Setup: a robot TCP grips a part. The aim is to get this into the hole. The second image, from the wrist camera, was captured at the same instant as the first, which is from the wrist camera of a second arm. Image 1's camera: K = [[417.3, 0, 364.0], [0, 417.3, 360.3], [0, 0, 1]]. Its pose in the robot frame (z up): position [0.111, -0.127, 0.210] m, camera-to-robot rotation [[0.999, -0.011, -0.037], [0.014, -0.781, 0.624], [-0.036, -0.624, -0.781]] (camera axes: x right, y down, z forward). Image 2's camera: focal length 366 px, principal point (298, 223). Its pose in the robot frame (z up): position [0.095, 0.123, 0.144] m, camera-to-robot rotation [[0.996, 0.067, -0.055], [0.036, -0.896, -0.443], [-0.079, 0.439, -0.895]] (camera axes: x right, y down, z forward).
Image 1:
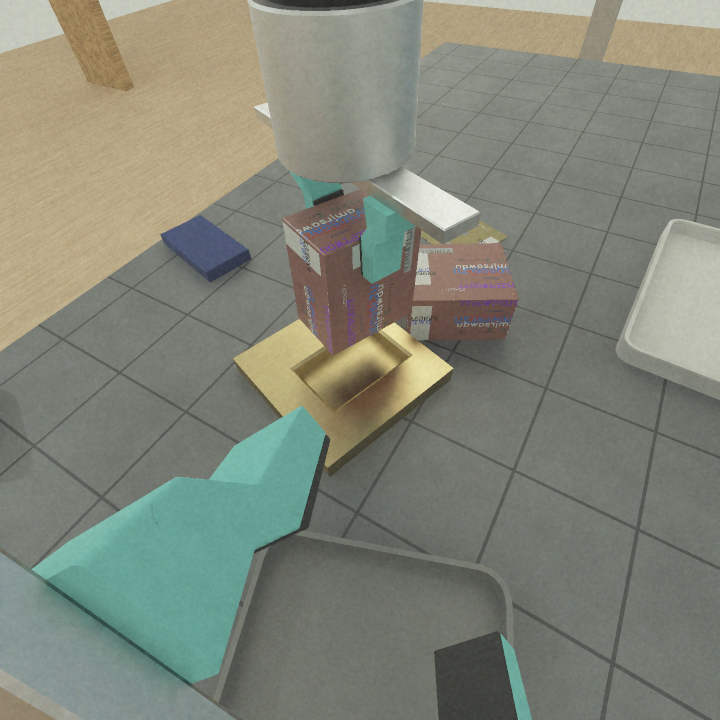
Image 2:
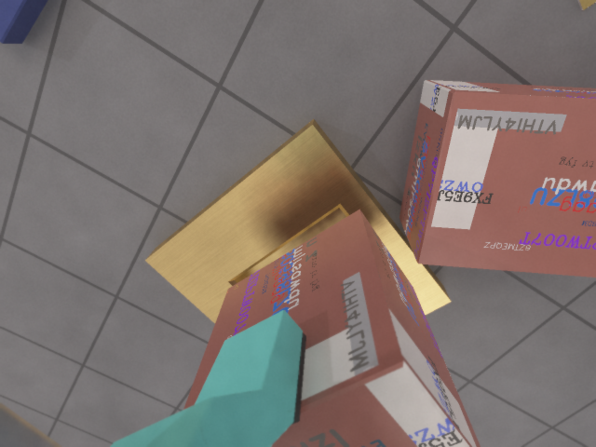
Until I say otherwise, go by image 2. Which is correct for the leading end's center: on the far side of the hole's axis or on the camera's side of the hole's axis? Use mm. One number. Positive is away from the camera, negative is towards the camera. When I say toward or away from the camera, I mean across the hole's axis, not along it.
-14
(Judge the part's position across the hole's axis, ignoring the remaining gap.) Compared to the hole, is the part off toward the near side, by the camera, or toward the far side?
Toward the near side, 14 mm.
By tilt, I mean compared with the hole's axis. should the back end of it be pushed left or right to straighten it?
left
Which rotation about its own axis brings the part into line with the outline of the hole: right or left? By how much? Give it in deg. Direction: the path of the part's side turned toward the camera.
4° left
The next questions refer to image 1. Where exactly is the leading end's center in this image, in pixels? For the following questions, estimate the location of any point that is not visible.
(355, 316)
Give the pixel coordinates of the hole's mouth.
(351, 361)
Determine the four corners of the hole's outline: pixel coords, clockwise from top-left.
(294, 368), (367, 320), (409, 354), (334, 409)
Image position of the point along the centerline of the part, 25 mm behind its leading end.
(354, 282)
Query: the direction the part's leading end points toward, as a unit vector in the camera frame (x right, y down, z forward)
[0.00, 0.64, 0.77]
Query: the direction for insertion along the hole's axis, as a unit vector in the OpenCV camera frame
[0.04, 0.62, 0.78]
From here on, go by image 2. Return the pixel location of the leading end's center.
(319, 287)
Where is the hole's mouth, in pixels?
(312, 279)
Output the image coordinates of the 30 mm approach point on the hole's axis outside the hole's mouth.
(308, 327)
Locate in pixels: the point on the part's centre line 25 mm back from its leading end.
(320, 335)
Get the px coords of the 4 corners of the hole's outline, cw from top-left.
(233, 282), (339, 209), (394, 276), (289, 337)
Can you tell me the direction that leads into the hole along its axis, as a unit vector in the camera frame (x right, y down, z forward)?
[0.08, -0.44, 0.90]
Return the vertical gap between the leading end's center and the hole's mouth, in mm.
25
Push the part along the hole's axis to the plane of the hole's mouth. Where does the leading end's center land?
(321, 252)
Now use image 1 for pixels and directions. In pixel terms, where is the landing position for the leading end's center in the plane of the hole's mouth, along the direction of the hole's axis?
(357, 343)
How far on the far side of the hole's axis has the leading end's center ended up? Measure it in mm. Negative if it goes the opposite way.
14
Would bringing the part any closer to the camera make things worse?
No
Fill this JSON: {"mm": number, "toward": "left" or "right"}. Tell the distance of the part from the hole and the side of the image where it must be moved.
{"mm": 4, "toward": "left"}
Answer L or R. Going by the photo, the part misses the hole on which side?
R
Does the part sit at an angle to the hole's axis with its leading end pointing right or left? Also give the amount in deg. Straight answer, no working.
2° left
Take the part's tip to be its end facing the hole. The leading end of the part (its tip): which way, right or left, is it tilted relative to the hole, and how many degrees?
Left, 2°
